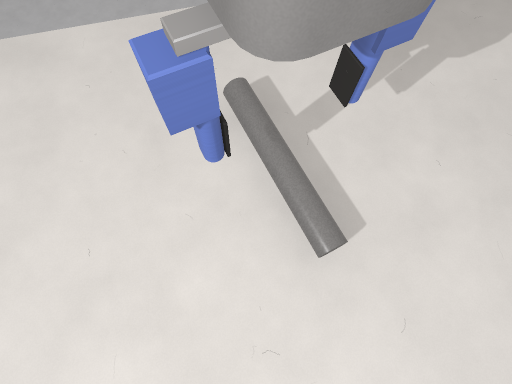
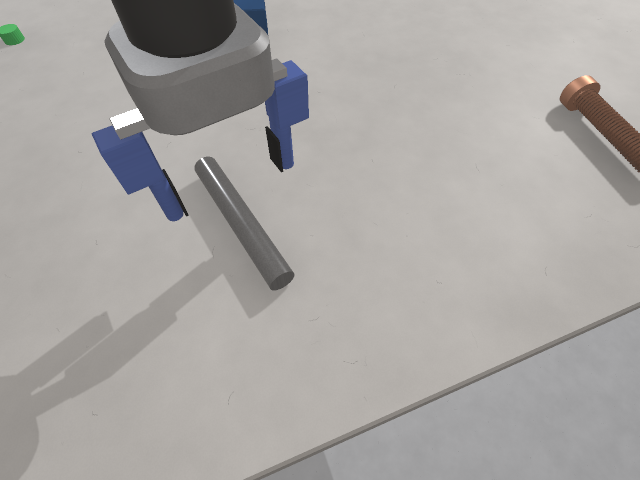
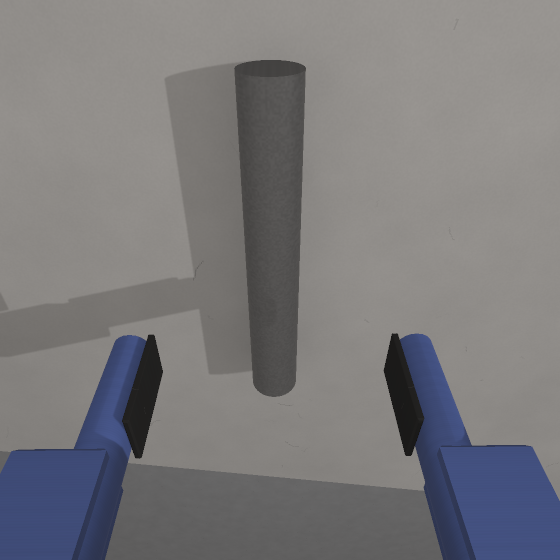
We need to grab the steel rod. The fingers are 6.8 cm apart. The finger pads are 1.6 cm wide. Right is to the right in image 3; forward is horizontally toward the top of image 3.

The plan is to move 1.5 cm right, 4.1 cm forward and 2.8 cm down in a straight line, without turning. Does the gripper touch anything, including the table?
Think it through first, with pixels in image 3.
Path of the gripper's tip: (273, 352) to (322, 184)
Height above the table: 5.1 cm to 2.2 cm
Nothing is in the way.
Answer: No.
